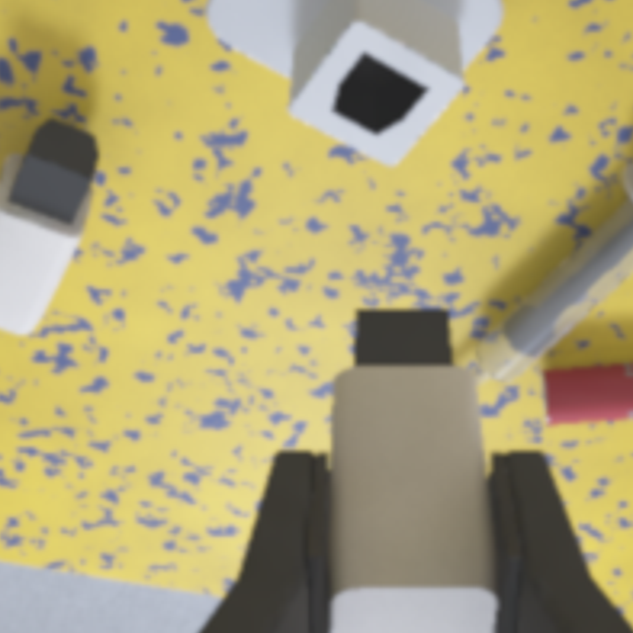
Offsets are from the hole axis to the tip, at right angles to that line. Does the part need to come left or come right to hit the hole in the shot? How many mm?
Left, 3.8 mm

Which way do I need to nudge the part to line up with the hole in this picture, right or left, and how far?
Left, 3.8 mm

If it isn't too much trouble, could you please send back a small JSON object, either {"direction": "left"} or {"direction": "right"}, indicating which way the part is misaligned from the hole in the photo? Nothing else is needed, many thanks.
{"direction": "right"}

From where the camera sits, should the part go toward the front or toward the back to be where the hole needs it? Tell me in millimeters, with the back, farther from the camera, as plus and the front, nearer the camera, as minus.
-2.6 mm

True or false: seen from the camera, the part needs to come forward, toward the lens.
True

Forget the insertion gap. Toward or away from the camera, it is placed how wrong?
Too far away from the camera

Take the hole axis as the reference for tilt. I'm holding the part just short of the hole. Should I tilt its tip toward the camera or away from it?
Toward the camera.

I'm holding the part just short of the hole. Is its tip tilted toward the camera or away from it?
Away from the camera.

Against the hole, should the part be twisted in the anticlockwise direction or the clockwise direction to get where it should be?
clockwise

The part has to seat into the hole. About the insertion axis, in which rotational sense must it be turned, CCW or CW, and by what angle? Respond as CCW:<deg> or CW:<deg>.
CW:34

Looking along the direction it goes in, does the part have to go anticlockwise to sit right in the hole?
No
